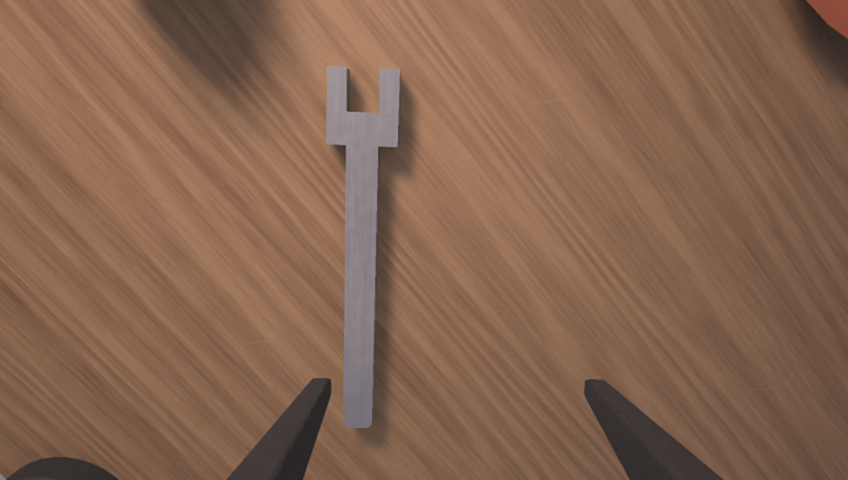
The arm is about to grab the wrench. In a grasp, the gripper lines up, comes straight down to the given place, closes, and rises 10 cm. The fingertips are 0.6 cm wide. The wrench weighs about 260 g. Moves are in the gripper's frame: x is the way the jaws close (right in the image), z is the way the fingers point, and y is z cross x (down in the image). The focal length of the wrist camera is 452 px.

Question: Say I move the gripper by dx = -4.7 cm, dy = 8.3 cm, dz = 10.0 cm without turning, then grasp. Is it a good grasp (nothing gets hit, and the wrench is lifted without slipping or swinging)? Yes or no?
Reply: No
